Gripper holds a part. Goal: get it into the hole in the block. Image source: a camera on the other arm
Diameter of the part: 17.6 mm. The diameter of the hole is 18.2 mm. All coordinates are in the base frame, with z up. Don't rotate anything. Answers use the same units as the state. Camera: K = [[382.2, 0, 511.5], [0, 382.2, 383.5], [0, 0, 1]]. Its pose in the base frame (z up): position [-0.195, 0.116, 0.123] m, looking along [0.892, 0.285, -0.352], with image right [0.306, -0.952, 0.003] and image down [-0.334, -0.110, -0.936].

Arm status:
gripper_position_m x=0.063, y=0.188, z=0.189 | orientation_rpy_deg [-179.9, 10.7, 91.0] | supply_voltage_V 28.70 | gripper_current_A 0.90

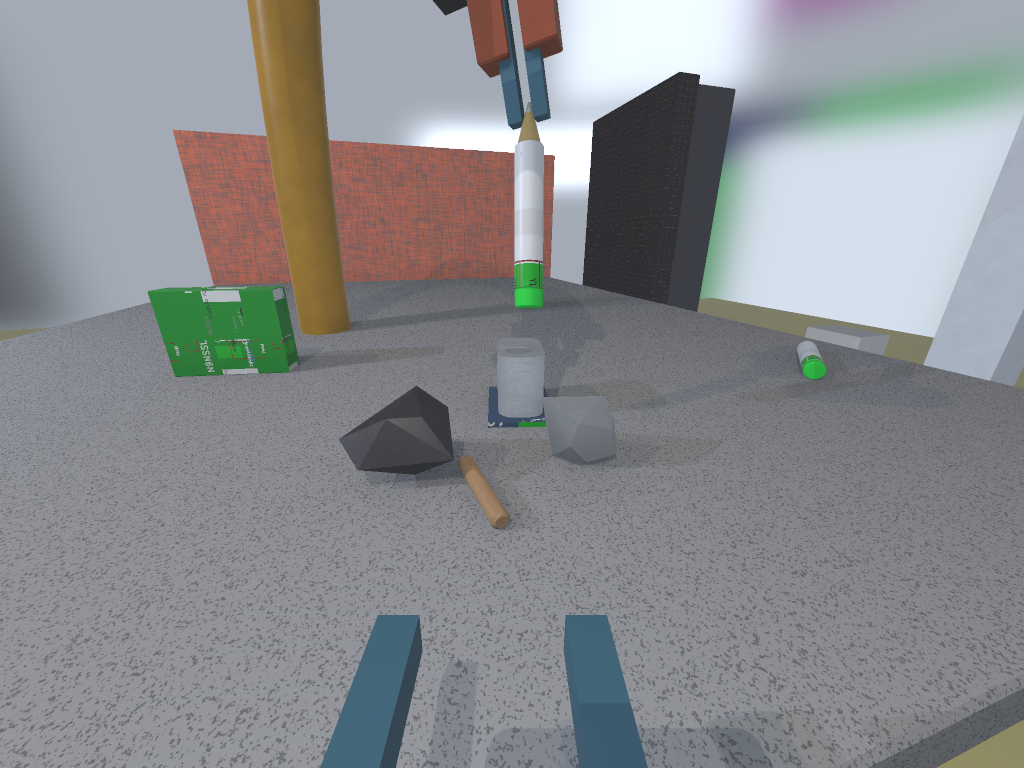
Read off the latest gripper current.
0.90 A
